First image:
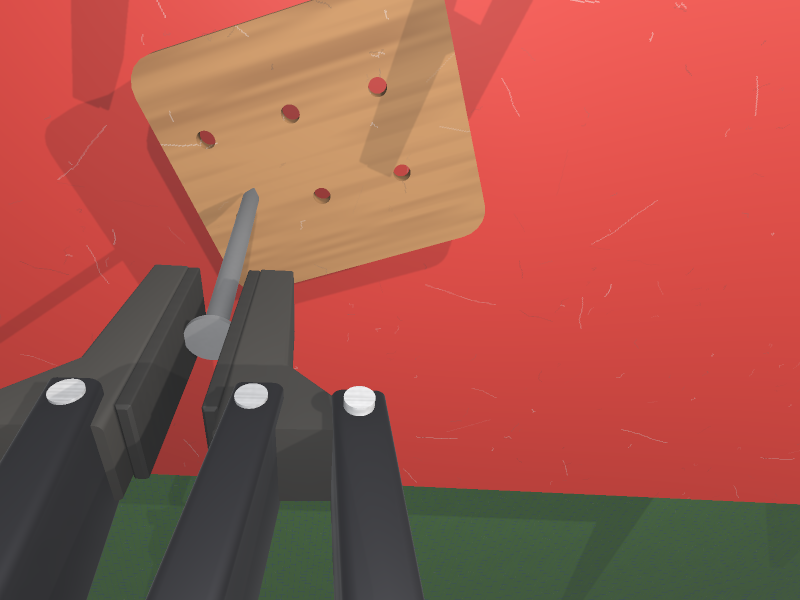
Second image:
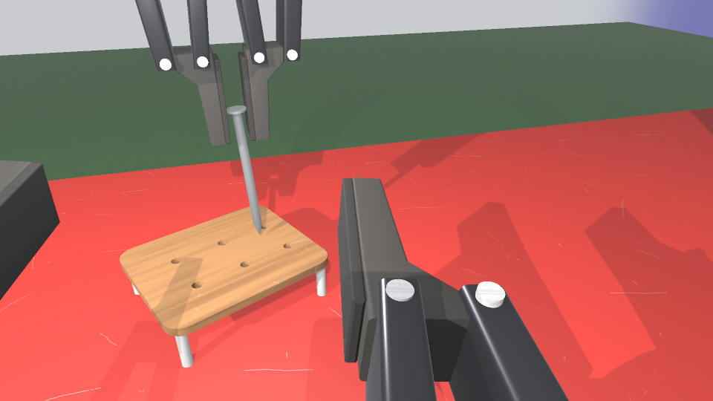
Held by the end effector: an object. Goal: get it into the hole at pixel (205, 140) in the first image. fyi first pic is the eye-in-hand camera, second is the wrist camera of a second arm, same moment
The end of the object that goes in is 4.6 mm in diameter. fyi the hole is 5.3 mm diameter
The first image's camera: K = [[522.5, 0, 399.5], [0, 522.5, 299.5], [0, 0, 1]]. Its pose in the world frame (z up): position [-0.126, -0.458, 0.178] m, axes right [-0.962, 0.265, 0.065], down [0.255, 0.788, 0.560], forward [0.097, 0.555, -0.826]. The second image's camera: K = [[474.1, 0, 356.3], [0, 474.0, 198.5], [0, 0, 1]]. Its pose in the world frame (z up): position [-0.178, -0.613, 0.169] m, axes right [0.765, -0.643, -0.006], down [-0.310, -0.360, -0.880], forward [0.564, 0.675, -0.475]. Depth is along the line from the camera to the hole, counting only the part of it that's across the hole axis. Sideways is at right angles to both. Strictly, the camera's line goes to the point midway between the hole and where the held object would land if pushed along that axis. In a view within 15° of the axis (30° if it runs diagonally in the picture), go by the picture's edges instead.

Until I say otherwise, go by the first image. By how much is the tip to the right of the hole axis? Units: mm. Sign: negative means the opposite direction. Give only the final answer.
17.9
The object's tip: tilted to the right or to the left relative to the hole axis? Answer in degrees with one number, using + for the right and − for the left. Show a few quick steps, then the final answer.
Tip at (253, 188)
50 mm back along its center line: (228, 277)
If it were straight, that would be at (215, 276)
The difference has a component of 12.0 px to the right
At about 4.74 px/mm, that's 12.0 / 4.74 = 2.5 mm
Its rear end leans asin(2.5 / 50) = 3° that way, so its tip points to the left
=> -3
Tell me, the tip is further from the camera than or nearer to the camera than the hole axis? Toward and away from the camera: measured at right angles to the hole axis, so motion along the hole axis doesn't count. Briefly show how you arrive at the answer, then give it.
The first image: tip at (253, 188), hole at (205, 140)
The second image: tip at (259, 233), hole at (288, 245)
Let g be the gap along the axis, d the offset away from the first image's camera, and s the offset to the right in the first image
s ≈ 17.9 mm
In the first image it looks 2.6 mm out along the axis: 0.39 g + 0.91 d - 0.13 s = 2.6
In the second image it looks 8.1 mm out along the axis: 0.83 g + 0.51 d + 0.21 s = 8.1
Solving: g = 2.6 mm, d = 4.3 mm
=> Further
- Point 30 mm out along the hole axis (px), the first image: (175, 178)
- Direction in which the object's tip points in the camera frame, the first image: [-0.12, -0.57, 0.82]
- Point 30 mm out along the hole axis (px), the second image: (283, 196)
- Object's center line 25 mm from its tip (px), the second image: (252, 194)
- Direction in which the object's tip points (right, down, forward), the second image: [0.06, 0.87, 0.48]
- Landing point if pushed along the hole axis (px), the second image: (260, 237)
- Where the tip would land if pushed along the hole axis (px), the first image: (255, 185)
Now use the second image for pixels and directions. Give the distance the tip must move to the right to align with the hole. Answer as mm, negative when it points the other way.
14.6
